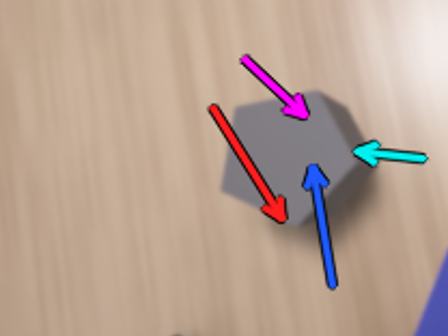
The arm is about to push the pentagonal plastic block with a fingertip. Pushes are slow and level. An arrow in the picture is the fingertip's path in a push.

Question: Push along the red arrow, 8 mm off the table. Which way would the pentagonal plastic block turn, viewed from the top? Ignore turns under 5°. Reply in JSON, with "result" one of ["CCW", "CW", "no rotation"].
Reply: {"result": "CCW"}
